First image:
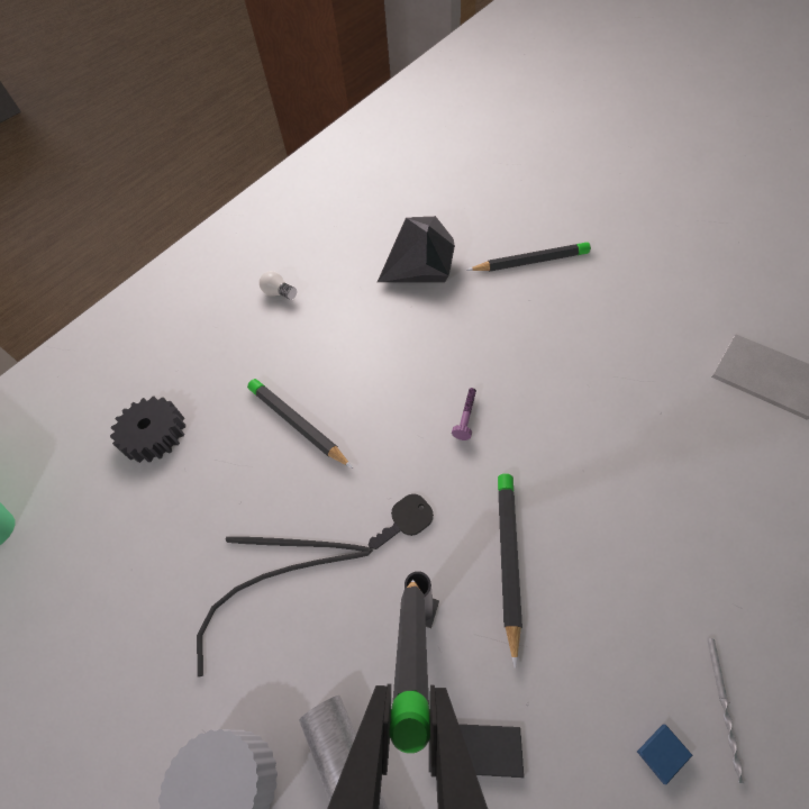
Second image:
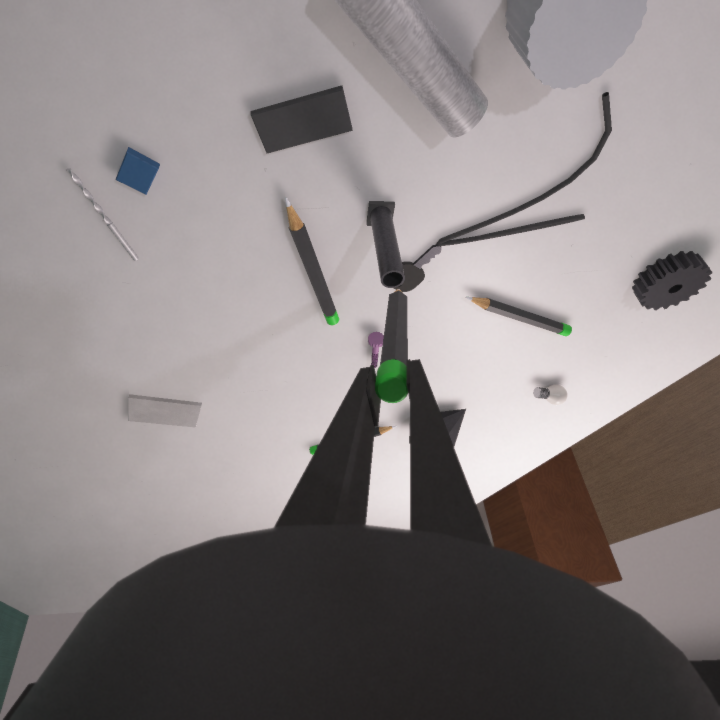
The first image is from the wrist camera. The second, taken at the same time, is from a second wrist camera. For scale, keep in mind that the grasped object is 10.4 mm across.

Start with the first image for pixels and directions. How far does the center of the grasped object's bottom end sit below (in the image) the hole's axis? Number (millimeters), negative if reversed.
0.6

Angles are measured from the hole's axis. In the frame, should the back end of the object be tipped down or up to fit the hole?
up

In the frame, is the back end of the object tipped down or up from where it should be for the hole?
down

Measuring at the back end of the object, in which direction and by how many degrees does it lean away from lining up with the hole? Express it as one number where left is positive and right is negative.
-2°
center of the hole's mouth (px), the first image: (417, 584)
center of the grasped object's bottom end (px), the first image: (412, 581)
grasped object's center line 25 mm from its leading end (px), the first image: (412, 600)
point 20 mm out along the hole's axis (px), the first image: (415, 573)
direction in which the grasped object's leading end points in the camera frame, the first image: [0.02, 0.02, 1.00]
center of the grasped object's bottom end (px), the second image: (398, 289)
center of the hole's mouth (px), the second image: (392, 279)
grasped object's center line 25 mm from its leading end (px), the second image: (397, 303)
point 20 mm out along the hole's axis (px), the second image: (397, 306)
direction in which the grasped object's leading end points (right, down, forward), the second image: [0.10, -0.41, 0.91]
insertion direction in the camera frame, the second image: [-0.09, -0.82, 0.57]
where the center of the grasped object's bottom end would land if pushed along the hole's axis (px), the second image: (395, 277)
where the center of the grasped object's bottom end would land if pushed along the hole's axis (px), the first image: (414, 586)

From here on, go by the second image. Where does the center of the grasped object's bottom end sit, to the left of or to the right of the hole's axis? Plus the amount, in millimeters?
1.8 mm right

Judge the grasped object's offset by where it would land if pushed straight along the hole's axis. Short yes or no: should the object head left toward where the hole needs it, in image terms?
Yes

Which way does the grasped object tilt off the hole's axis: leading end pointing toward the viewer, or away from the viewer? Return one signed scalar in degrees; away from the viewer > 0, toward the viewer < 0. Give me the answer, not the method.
32

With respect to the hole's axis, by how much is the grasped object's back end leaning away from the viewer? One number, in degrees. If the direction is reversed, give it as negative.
-32
